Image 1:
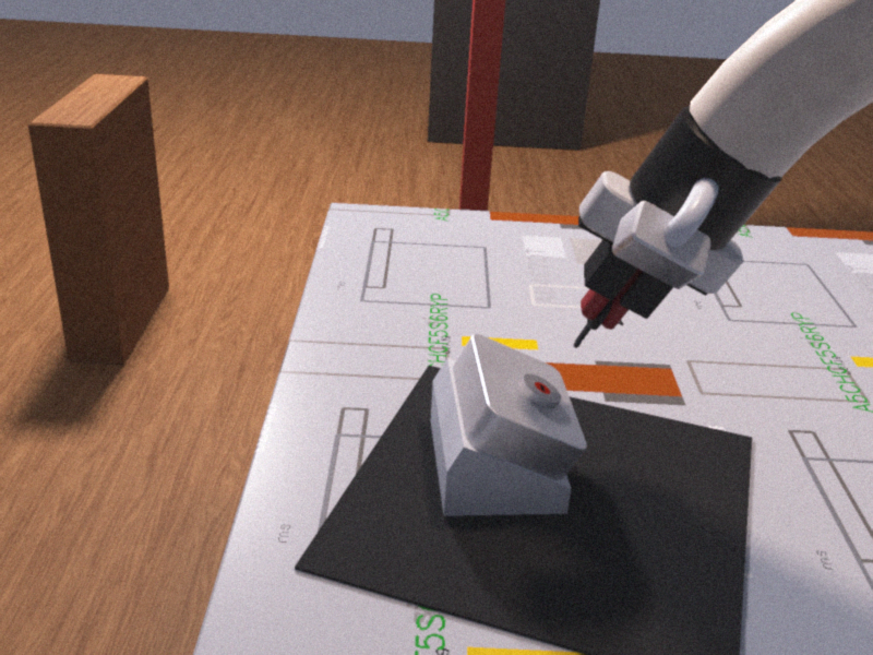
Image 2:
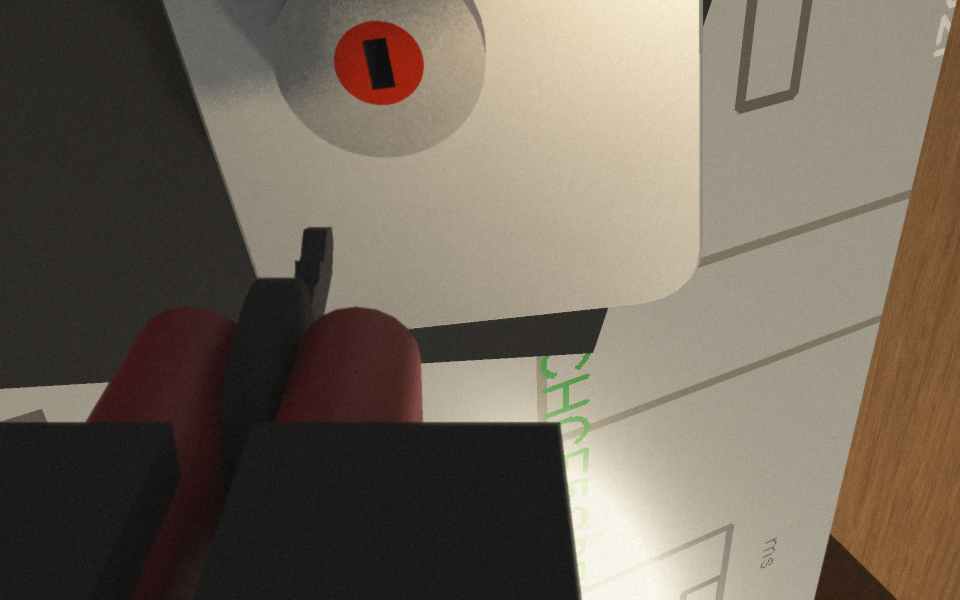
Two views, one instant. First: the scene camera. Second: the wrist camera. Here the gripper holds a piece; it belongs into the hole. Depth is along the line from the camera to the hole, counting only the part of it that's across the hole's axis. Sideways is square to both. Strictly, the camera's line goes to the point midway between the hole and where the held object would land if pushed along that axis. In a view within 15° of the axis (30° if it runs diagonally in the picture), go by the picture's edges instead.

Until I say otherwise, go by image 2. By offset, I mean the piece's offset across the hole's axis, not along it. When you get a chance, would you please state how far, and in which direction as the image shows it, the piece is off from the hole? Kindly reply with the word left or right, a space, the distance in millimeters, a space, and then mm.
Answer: left 3 mm
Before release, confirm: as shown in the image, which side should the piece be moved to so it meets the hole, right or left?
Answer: Right
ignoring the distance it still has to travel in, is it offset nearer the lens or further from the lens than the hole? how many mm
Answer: further from the lens, 6 mm
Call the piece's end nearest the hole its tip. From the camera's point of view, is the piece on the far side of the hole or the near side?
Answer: The far side
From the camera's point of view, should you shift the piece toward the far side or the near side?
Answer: The near side
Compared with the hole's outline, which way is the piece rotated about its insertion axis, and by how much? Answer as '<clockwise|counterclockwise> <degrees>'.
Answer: clockwise 8
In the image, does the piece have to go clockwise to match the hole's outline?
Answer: No.
